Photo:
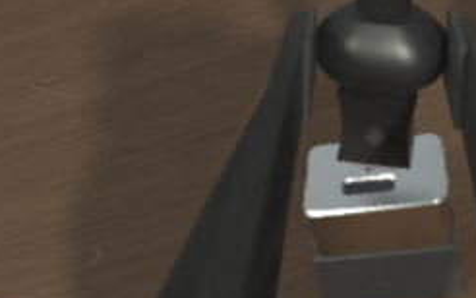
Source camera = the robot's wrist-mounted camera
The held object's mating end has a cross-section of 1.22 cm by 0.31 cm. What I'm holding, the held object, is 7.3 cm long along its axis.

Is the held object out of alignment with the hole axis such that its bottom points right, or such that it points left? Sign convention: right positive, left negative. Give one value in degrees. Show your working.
Bottom at [375, 164]
30 mm back along its center line: [380, 71]
If it were straight, that would be at [356, 68]
The difference has a component of 22.6 px right
At about 4.45 px/mm, that's 22.6 / 4.45 = 5.1 mm
Its upper end leans asin(5.1 / 30) = 10° that way, so its bottom points left
So: -10
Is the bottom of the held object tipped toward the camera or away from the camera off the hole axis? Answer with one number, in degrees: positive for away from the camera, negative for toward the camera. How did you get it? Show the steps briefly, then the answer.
Bottom at [375, 164]
30 mm back along its center line: [380, 71]
If it were straight, that would be at [356, 68]
The difference has a component of 6.0 px toward the camera
At about 2.64 px/mm, that's 6.0 / 2.64 = 2.3 mm
Its upper end leans asin(2.3 / 30) = 4° that way, so its bottom points away from the camera
So: 4
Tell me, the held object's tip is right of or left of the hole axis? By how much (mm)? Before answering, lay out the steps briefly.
Bottom at [375, 164], hole at [368, 184]
Gap along the axis ≈ 6.7 mm
Pushed straight in, it lands at [379, 183]
Its miss has a component of 10.5 px right
Scale that way ≈ 3.97 px/mm
Offset = 10.5 / 3.97 = 2.6 mm
So: Right, 2.6 mm
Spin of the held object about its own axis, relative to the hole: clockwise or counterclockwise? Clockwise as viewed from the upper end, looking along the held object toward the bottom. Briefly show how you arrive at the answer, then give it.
Across its bottom, its midline runs from [352, 161] to [398, 166]
Matched to the hole, that would run from [352, 163] to [398, 164]
So it's rolled about 7° clockwise
So: Clockwise
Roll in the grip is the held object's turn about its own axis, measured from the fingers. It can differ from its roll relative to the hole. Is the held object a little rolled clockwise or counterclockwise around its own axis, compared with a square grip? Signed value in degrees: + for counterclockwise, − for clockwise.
-7
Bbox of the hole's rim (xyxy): [341, 176, 395, 193]
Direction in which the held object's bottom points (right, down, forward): [-0.03, 0.80, 0.60]
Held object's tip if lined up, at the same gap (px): [364, 165]
